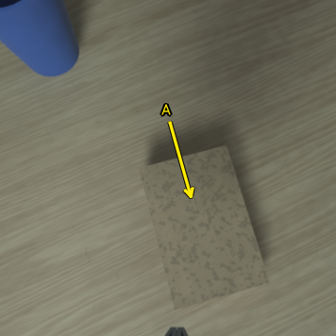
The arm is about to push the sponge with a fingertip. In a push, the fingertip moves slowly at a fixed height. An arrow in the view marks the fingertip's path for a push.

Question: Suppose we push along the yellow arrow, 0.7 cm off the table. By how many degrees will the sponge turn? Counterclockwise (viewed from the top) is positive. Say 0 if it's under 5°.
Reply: 0
